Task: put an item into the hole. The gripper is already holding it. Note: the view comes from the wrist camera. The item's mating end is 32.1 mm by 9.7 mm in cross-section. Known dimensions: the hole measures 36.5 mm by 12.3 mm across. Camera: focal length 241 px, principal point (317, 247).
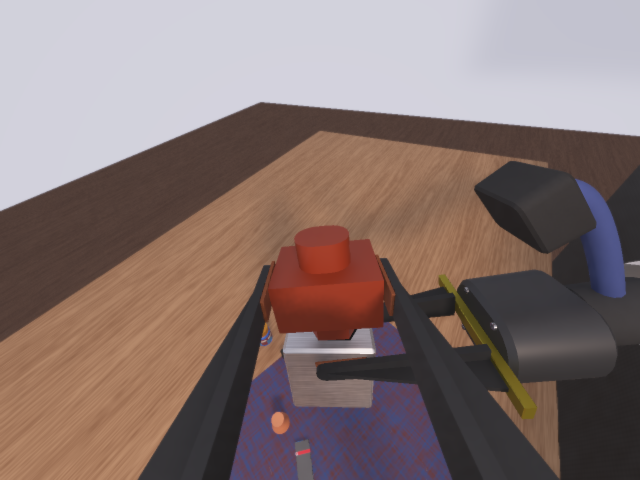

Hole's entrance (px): (334, 333)
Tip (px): (333, 334)
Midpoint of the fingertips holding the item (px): (325, 266)
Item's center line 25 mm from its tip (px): (330, 307)
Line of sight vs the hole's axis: 41.2°
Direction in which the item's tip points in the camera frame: [0.12, 0.87, 0.48]
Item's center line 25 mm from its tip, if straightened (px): (332, 307)
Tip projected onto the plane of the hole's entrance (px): (334, 340)

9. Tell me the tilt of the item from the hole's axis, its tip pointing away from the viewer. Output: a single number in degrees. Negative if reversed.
-0.2

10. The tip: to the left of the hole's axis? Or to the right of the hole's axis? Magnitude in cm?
0.0 cm

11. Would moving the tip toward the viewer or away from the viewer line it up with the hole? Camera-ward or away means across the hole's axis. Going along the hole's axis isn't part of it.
Away

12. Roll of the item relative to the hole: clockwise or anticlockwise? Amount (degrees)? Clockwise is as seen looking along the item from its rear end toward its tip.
Anticlockwise, 1.4°

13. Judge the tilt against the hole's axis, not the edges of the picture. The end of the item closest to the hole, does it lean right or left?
It leans right.

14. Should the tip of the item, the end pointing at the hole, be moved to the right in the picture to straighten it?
No
